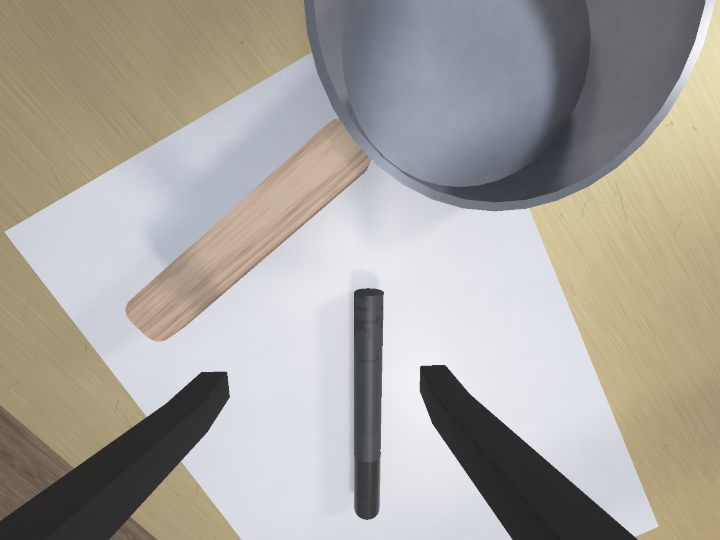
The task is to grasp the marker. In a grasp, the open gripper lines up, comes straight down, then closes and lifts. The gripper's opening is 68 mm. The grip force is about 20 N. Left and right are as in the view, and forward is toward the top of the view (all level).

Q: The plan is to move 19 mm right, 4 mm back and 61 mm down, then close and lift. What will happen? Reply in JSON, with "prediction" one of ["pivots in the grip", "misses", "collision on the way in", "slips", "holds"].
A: {"prediction": "holds"}

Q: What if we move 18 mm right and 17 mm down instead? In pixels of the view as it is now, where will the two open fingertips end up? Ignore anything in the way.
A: (289, 360) and (453, 355)

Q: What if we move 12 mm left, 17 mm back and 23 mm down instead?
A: (225, 392) and (380, 387)

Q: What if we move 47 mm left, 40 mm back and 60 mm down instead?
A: (191, 391) and (312, 387)

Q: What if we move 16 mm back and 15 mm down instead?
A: (246, 400) and (410, 395)
